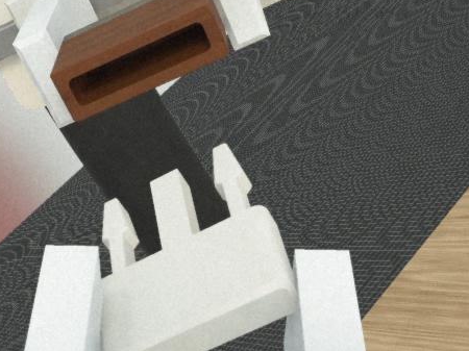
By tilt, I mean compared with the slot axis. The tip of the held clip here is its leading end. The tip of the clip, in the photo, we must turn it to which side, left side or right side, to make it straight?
right
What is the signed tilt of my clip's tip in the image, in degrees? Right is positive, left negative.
-8°
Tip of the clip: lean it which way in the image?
Right
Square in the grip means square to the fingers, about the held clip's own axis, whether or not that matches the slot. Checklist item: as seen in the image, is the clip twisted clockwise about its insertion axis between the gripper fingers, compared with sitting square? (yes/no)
No
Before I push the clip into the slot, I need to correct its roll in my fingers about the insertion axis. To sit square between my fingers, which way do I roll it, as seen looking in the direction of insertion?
Clockwise
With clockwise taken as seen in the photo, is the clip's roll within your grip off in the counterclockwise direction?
Yes
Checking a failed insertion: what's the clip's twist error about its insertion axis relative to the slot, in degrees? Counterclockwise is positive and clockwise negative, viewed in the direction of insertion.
4°
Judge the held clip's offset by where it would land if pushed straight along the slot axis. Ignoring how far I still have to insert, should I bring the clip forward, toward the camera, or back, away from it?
I should bring it forward.
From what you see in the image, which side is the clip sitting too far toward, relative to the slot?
The right
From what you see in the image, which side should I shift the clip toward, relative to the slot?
The left
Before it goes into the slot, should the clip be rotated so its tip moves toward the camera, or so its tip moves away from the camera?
It should be rotated so its tip moves away from the camera.
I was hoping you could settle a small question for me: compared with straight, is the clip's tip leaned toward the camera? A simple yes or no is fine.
Yes
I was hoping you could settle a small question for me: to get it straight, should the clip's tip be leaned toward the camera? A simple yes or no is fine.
No
